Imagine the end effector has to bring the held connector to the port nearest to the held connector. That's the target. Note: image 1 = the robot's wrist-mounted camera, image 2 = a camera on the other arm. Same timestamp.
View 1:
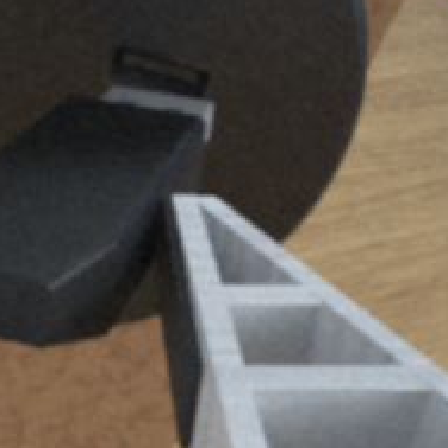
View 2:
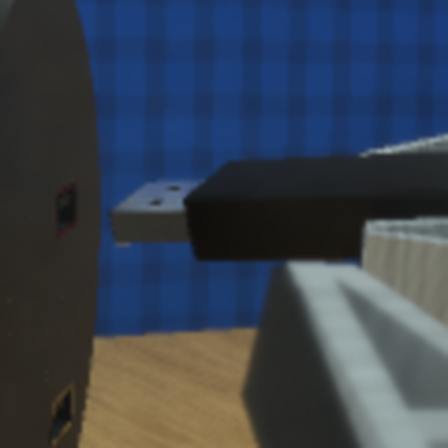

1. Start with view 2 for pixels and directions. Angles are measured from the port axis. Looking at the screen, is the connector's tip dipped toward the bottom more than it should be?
Yes
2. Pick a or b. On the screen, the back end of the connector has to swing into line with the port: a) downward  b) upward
a
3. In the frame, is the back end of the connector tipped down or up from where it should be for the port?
up
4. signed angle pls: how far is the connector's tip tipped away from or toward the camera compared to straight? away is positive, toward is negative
+20°
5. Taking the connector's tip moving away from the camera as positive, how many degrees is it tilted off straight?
20°
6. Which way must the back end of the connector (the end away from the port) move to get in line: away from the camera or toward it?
Away from the camera
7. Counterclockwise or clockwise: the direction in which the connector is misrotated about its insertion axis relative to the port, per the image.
counterclockwise
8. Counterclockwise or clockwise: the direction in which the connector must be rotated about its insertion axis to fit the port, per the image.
clockwise
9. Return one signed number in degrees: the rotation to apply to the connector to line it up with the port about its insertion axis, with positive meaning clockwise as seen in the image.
14
